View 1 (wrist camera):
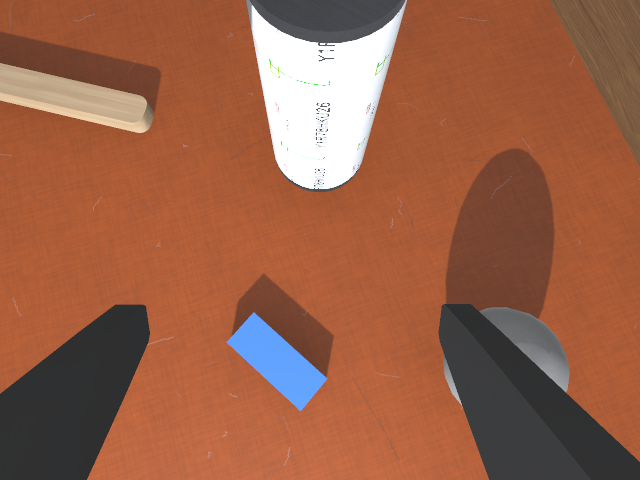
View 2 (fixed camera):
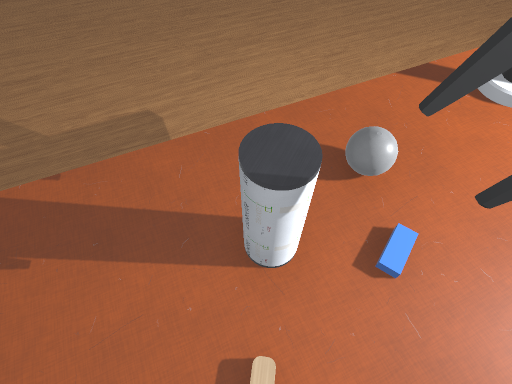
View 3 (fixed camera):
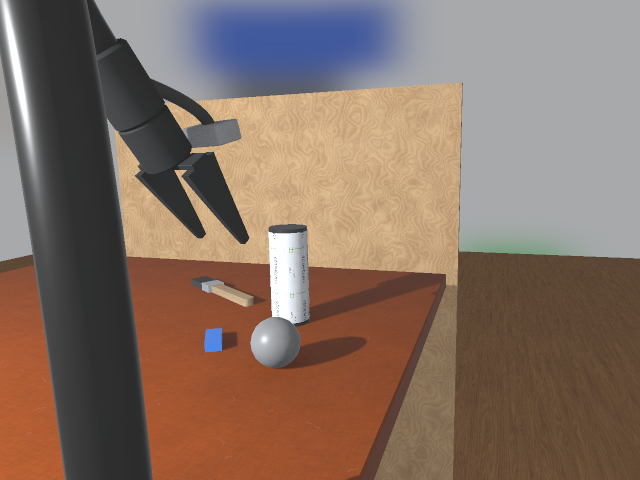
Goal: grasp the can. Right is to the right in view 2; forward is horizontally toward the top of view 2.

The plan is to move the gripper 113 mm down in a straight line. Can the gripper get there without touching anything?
Yes.
